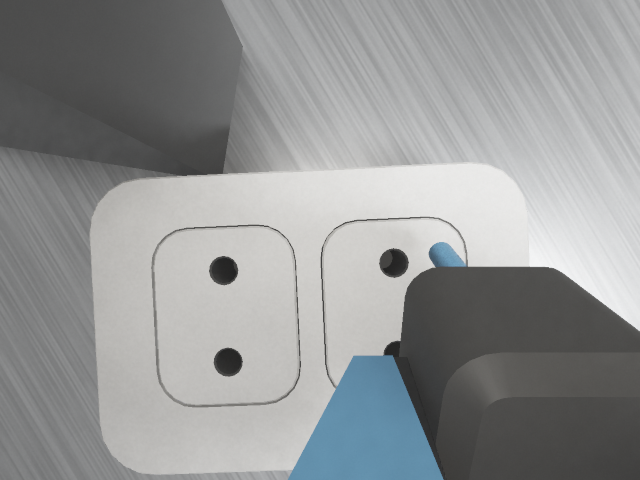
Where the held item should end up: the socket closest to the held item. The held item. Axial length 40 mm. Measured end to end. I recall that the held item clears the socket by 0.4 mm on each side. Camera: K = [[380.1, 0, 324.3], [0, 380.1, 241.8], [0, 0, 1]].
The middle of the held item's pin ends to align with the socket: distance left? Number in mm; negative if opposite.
+6.6
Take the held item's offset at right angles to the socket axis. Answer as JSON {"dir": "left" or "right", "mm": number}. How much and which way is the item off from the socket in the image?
{"dir": "right", "mm": 6.6}
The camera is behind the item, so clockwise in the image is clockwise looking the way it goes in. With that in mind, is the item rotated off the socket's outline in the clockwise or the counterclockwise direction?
It's rotated off in the clockwise direction.
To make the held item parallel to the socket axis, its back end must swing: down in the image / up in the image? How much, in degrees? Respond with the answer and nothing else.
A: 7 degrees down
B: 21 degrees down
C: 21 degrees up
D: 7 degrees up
C
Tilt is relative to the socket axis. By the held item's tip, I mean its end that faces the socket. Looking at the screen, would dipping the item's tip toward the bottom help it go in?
Yes
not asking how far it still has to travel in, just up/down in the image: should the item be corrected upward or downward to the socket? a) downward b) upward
a
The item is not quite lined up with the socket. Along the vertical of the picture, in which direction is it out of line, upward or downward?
Upward
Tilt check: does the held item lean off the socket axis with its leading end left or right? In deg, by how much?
Left, 1 degree
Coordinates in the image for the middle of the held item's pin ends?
(433, 296)
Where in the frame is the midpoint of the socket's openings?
(395, 309)
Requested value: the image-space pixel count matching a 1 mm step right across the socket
4.9
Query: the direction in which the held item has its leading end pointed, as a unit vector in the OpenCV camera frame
[-0.01, -0.37, 0.93]
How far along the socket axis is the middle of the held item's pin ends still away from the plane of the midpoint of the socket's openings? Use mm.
Unclear when looking along the axis: probably 2 to 13 mm. A side view would settle it.
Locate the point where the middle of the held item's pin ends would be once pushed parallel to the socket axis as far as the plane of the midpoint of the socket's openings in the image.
(428, 293)
